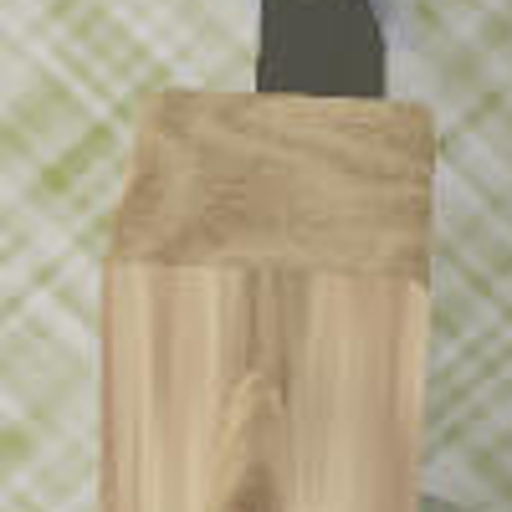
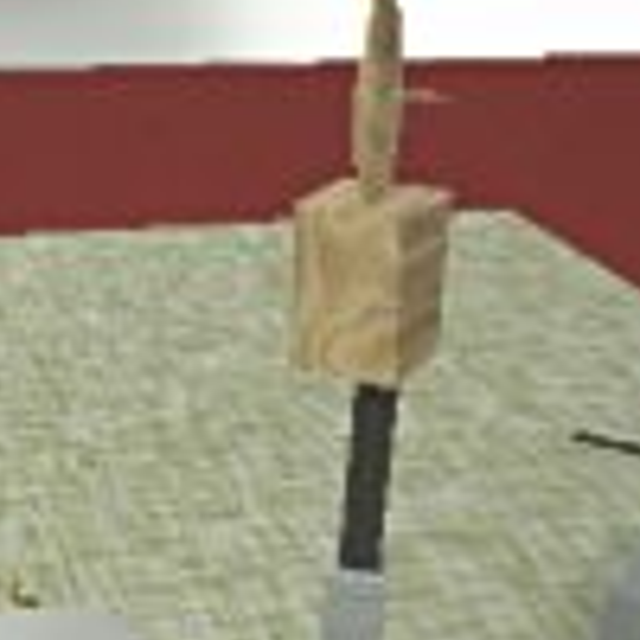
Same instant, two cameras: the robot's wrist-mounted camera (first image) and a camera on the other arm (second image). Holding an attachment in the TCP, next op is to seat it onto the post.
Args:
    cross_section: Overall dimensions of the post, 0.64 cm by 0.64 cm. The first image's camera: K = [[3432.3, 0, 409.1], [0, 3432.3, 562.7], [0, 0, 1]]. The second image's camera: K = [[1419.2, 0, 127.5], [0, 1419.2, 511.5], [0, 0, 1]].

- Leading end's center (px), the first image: [284, 228]
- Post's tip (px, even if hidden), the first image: [320, 192]
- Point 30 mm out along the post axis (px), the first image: [315, 421]
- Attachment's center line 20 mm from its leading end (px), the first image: [265, 383]
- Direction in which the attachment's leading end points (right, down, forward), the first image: [0.02, -0.50, 0.87]
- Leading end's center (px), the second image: [364, 359]
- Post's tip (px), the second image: [377, 380]
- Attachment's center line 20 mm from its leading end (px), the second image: [372, 226]
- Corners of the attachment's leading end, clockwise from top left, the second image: [286, 366], [338, 331], [441, 352], [393, 389]
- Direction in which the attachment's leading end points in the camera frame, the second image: [0.02, 0.89, 0.46]
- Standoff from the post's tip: 3.2 mm
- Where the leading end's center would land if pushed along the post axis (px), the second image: [362, 379]
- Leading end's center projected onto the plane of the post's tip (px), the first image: [285, 206]

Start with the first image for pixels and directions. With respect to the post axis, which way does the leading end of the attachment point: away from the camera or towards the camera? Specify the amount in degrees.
1° towards

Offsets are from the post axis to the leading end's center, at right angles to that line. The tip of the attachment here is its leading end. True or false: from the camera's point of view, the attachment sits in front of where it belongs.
False

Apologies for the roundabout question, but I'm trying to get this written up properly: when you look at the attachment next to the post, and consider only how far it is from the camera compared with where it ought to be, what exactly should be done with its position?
Move it closer to the camera

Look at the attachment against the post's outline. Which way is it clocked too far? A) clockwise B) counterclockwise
A

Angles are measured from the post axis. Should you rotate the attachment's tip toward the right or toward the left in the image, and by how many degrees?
Toward the left, 2°

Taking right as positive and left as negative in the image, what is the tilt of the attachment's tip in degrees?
2°
